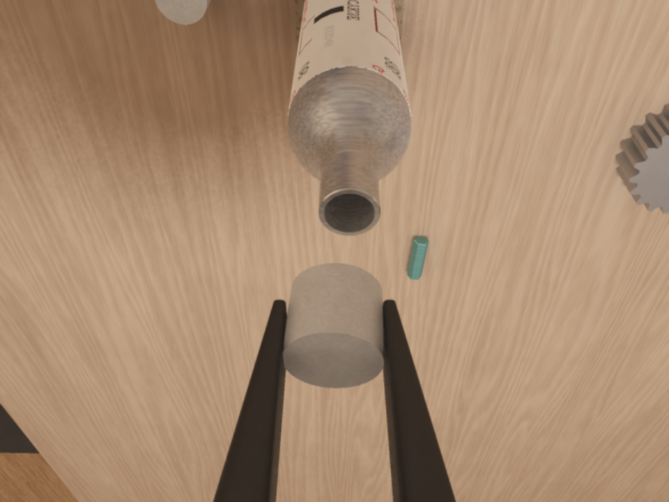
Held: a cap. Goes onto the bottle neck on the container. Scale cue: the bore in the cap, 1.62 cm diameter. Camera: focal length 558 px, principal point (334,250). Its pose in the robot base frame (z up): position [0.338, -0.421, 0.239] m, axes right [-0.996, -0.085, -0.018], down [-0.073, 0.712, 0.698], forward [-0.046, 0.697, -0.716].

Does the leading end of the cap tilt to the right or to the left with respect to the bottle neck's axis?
Right
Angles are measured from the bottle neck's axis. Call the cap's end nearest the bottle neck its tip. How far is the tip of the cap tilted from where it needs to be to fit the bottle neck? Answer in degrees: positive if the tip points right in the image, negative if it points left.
+2°
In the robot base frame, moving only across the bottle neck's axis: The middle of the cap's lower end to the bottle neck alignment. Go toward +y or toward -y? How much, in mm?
-y, 7.8 mm
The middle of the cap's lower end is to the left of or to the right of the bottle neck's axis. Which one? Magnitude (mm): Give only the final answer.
Left, 2.7 mm
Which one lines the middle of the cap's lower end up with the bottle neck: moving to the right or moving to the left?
Right
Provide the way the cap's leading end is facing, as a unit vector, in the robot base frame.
[-0.02, -0.04, -1.00]
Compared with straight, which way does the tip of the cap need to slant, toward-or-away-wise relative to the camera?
Away from the camera
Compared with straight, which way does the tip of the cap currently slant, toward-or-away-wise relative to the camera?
Toward the camera
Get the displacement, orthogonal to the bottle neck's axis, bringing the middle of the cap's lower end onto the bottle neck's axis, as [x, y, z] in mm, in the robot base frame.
[-2.0, -7.8, 0.0]
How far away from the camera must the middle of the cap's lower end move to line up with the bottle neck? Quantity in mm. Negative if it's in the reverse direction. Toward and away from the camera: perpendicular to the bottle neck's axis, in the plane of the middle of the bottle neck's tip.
-7.6
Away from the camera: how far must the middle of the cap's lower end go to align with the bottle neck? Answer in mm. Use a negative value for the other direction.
-7.6
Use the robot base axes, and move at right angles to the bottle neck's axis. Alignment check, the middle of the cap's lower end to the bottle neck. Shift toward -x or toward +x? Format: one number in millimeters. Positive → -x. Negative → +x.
2.0
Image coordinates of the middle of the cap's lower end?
(336,292)
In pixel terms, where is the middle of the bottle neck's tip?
(349,213)
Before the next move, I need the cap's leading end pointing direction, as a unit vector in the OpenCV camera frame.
[0.05, -0.73, 0.69]
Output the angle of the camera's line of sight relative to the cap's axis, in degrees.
51 degrees
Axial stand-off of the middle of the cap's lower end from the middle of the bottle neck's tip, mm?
17.9 mm
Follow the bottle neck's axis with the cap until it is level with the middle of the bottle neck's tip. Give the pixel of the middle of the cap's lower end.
(337,237)
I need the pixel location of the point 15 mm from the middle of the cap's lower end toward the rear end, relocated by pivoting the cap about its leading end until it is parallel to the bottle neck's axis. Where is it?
(335,348)
